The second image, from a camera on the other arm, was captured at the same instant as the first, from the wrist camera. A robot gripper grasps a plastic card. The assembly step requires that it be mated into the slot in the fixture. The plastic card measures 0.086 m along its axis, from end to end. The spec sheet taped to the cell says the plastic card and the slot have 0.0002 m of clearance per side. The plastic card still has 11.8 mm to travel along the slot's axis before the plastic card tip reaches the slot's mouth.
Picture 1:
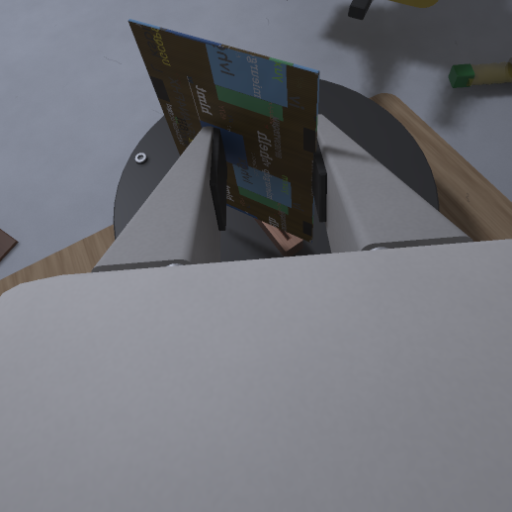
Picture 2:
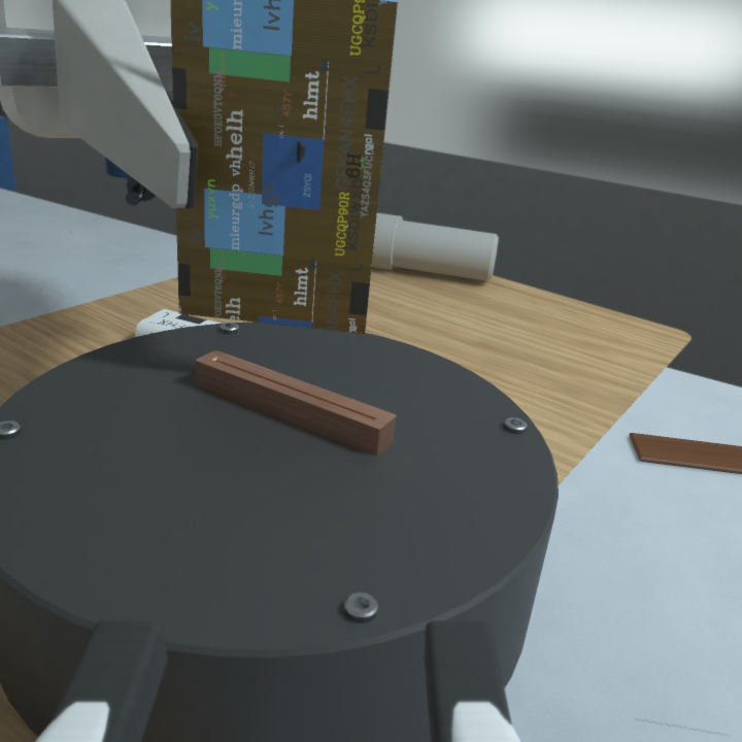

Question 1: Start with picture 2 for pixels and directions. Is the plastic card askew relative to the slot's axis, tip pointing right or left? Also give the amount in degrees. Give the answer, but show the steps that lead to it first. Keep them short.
Tip at (272, 323)
50 mm back along its center line: (278, 145)
If it were straight, that would be at (276, 145)
The difference has a component of 2.1 px right
At about 3.91 px/mm, that's 2.1 / 3.91 = 0.5 mm
Its top leans asin(0.5 / 50) = 1° that way, so its tip points left
Answer: left, 1 deg
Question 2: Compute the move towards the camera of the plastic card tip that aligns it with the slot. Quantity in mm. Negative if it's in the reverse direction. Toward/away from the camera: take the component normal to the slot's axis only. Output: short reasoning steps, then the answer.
Picture 2: tip at (272, 323), slot at (291, 386)
Picture 1: tip at (249, 214), slot at (251, 193)
Let g be the gap along the axis, d the offset away from picture 2's camera, and s the offset to the right in picture 2
s ≈ -5.8 mm
In picture 2 it looks 18.0 mm out along the axis: 0.88 g + 0.47 d + 0.01 s = 18.0
In picture 1 it looks -8.4 mm out along the axis: 0.52 g - 0.75 d + 0.4 s = -8.4
Solving: g = 11.8 mm, d = 16.3 mm
Answer: 16.3
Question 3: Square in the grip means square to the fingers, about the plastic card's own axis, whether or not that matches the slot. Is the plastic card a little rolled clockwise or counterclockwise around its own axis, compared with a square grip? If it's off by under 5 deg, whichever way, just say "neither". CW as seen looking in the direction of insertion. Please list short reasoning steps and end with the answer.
Across its tip, its midline runs from (184, 314) to (360, 333)
Square in the fingers, that would run from (184, 334) to (350, 313)
So it's rolled about 32° clockwise
Answer: clockwise
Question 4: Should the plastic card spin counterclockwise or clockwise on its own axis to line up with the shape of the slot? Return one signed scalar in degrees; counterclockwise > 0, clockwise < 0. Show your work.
Across its tip, its midline runs from (184, 314) to (360, 333)
Matched to the slot, that would run from (204, 300) to (347, 349)
So it's rolled about 27° counterclockwise
Answer: -27
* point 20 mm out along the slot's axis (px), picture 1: (247, 167)
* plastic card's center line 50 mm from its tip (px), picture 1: (233, 136)
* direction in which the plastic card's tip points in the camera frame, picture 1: [0.13, 0.58, 0.80]
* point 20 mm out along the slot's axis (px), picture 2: (293, 319)
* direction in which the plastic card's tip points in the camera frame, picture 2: [-0.09, 0.89, 0.45]
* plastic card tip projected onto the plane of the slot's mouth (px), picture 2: (271, 360)
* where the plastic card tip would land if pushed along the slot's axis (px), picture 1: (252, 227)
